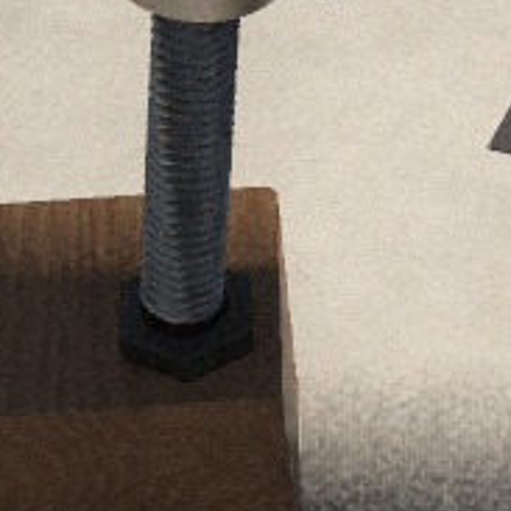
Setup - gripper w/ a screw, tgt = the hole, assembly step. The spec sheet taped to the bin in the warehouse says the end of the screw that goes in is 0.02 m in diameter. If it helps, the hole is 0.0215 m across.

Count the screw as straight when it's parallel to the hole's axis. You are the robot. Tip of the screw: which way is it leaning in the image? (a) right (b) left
b
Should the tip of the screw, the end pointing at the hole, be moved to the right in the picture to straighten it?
Yes
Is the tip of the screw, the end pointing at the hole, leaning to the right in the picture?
No
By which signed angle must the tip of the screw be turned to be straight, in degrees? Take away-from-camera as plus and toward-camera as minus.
+2.7°
